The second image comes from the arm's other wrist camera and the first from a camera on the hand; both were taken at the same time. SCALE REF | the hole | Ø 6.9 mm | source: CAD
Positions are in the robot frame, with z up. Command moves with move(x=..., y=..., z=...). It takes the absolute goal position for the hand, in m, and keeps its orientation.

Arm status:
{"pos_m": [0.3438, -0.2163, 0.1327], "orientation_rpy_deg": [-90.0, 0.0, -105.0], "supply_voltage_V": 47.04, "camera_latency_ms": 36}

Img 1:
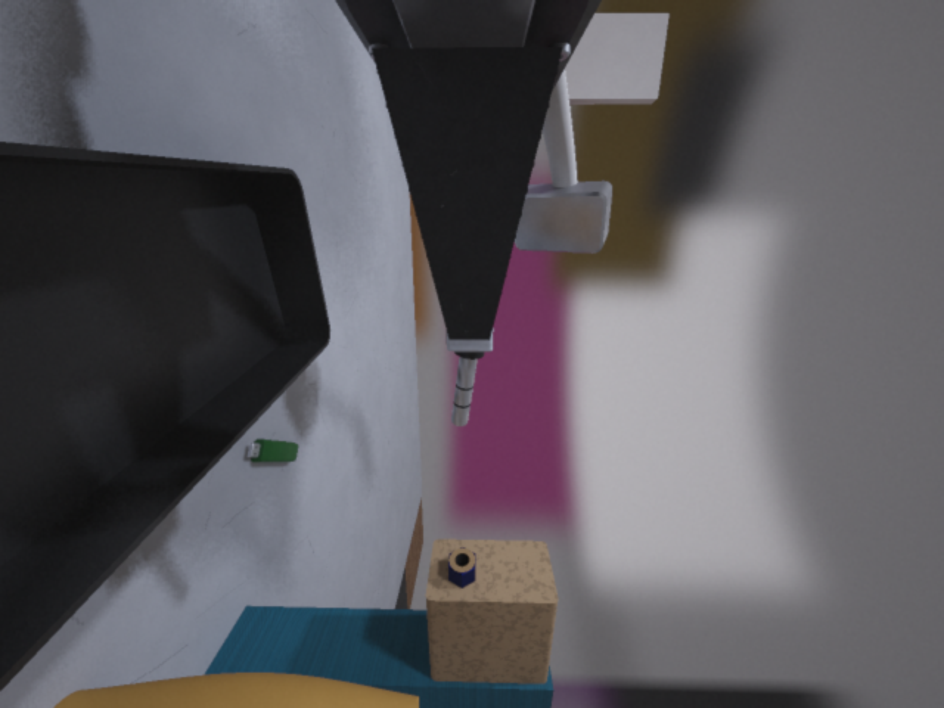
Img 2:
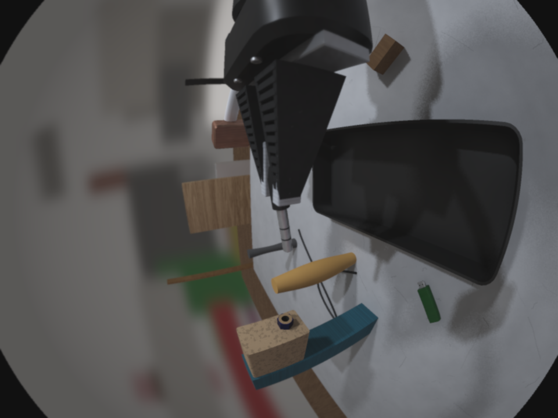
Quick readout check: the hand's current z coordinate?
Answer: 0.1327
